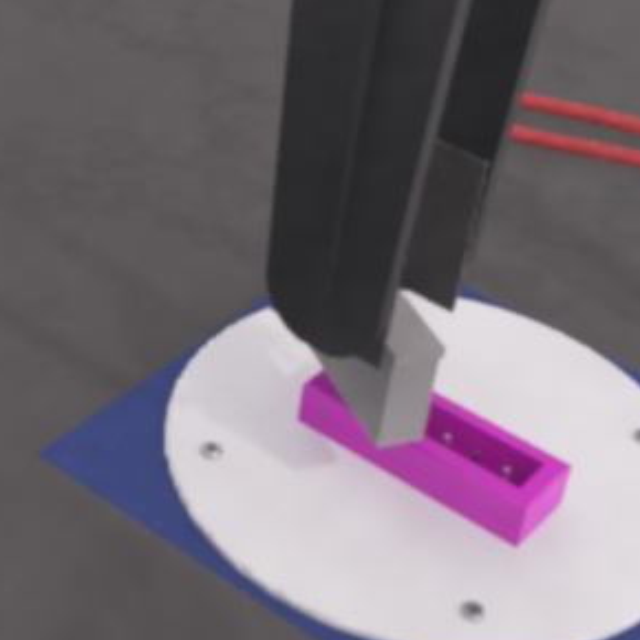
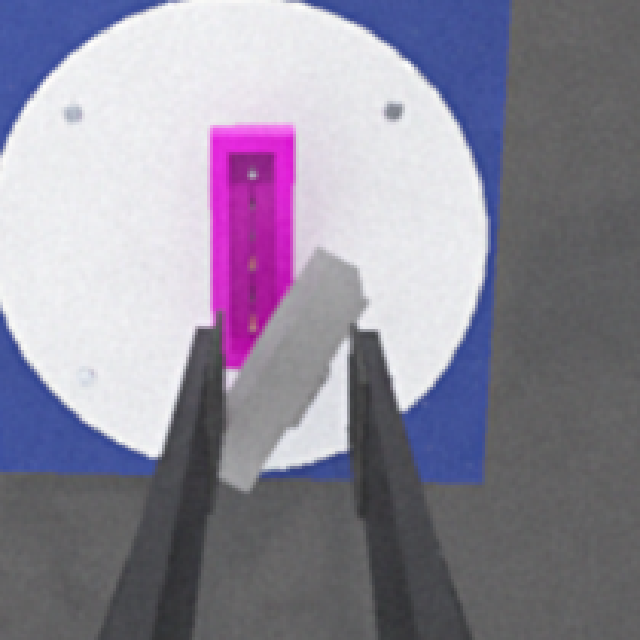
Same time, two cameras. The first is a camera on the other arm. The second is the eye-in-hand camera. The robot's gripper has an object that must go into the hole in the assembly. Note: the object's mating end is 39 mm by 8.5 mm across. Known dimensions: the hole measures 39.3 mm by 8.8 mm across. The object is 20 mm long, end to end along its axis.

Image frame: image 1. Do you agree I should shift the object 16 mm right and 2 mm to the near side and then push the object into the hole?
No. Roll the object 30° counterclockwise, as seen from its tail end. Then make that move, and push it straight in.

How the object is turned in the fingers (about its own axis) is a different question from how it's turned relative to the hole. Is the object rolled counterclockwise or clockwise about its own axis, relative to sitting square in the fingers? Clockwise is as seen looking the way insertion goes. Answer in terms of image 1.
clockwise
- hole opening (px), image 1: (434, 422)
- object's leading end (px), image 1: (349, 373)
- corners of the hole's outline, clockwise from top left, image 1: (329, 382), (357, 361), (545, 463), (519, 488)
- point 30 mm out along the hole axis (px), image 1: (465, 284)
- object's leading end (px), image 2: (283, 342)
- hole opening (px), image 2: (252, 255)
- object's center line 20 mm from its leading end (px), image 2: (283, 387)
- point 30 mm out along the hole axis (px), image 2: (248, 311)
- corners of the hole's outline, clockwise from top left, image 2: (227, 152), (275, 152), (275, 354), (229, 353)
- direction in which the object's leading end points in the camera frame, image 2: [0.10, -0.29, 0.95]
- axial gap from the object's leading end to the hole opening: 6 mm
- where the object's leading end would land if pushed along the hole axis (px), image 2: (283, 332)
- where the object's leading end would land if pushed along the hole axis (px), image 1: (345, 397)
